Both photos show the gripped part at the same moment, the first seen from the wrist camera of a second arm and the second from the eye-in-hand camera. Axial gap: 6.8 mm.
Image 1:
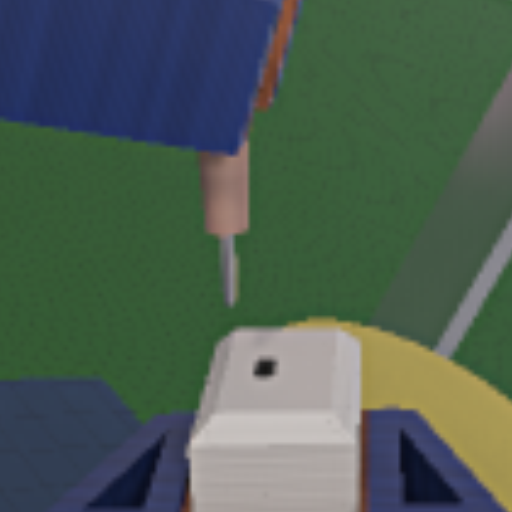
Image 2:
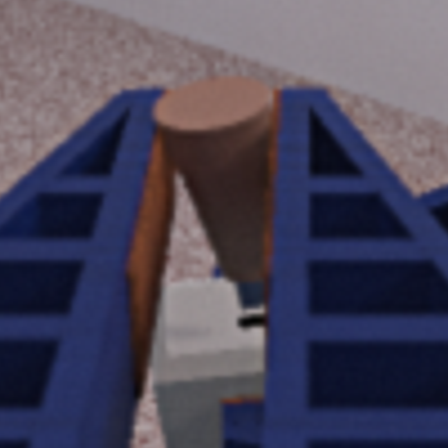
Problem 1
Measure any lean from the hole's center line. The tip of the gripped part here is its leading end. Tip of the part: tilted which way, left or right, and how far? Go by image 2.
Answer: 3° to the right
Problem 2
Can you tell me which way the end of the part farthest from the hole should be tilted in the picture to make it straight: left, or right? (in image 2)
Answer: Right
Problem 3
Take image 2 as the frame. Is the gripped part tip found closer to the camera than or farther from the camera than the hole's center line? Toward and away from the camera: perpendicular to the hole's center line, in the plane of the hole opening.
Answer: Closer
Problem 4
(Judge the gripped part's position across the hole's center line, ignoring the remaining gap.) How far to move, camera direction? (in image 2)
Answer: 2.9 mm away from the camera.
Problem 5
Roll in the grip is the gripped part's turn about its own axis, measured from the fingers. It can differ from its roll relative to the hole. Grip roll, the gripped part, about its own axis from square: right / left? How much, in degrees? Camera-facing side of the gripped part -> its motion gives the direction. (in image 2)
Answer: Hard to tell from this view: somewhere between 3 degrees left and 27 degrees right. A closer look or another angle would help.
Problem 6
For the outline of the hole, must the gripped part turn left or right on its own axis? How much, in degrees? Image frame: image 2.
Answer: Can't tell exactly from this view: probably between 22 degrees left and 8 degrees right. A closer look or another angle would help.
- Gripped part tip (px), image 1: (230, 299)
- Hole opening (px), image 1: (265, 367)
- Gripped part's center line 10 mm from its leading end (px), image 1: (225, 191)
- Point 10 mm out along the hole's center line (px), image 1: (260, 264)
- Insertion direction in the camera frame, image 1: [0.03, 0.94, 0.33]
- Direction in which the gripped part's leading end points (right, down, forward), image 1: [0.03, 0.96, 0.27]
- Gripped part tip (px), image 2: (257, 304)
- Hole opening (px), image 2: (258, 320)
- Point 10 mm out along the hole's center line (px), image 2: (251, 268)
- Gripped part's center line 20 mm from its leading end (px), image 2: (232, 191)
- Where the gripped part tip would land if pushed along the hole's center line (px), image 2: (261, 340)
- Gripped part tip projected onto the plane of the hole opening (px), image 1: (234, 369)
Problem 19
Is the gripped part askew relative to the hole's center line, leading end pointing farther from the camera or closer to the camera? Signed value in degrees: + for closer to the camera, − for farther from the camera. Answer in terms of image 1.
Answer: 3
